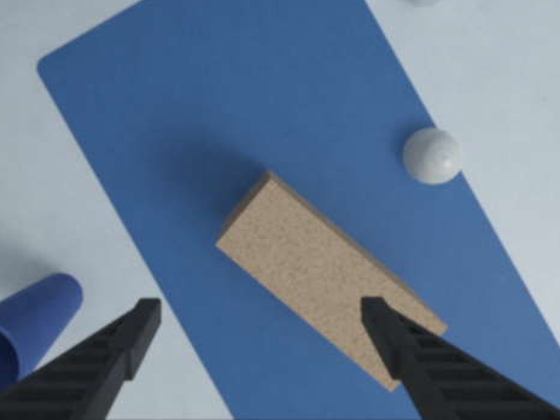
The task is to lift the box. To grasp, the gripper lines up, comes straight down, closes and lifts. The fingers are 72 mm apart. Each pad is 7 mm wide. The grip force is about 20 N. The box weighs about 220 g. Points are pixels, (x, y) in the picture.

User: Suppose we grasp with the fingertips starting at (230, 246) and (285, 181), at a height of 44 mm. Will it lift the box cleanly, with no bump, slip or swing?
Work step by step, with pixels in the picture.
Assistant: Way in: clear.
The fingers overlap it by 32 mm from their tips.
Width at the pads: 65 mm
Once gripped, the pads press on it head-on.
Weight: about 220 g
Center of mass: (322, 267), 73 mm horizontally from the middle of where it's gripped
The pads can hold that.
Answer: Yes
